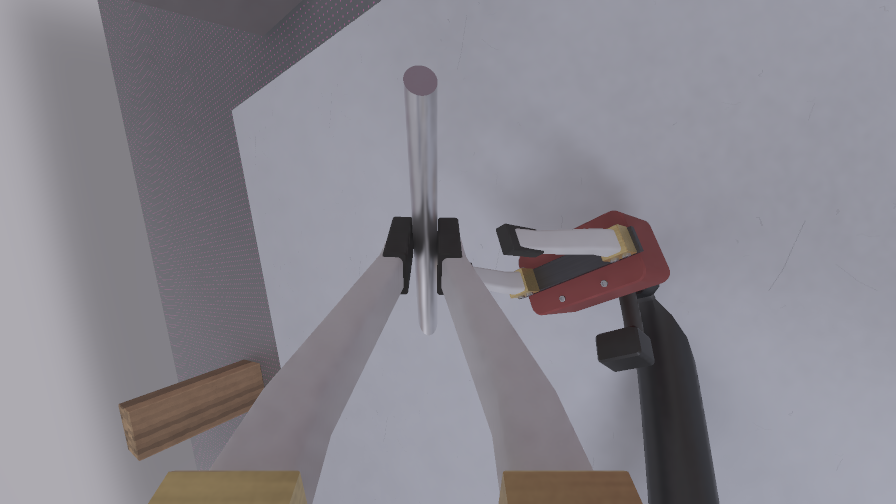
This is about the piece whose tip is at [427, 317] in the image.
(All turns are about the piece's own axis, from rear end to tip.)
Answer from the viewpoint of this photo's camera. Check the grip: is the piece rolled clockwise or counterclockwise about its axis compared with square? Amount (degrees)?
Counterclockwise, 6 degrees

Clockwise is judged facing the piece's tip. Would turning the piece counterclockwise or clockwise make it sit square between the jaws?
Counterclockwise

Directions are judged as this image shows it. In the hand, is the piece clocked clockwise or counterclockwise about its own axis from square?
Counterclockwise

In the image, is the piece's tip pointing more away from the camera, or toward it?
Away

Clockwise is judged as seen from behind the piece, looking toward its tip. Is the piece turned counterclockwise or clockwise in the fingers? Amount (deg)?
Counterclockwise, 6 degrees
